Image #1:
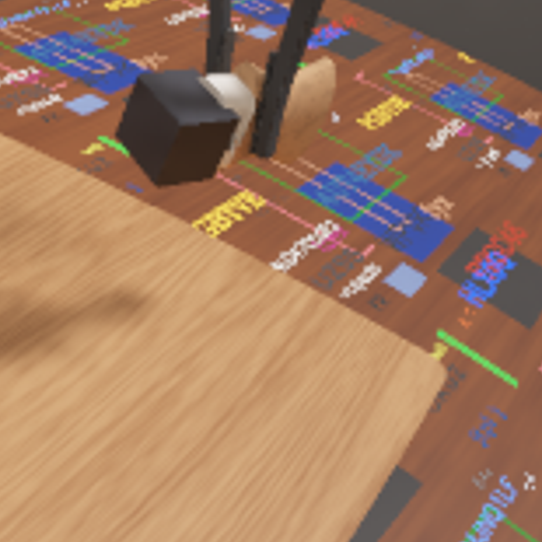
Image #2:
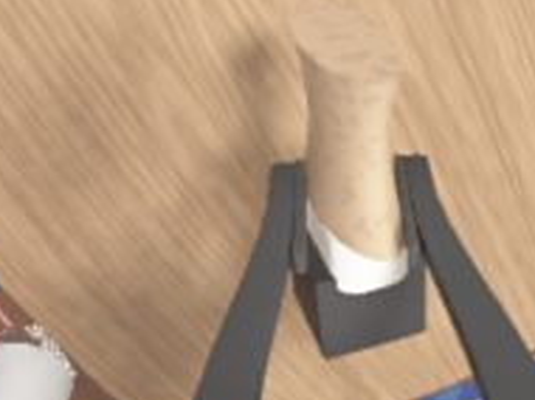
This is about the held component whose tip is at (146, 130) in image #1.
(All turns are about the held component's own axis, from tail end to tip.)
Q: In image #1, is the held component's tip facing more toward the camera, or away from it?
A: Toward

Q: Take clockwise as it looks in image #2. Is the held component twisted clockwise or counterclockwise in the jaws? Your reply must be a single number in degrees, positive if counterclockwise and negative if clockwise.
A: 17
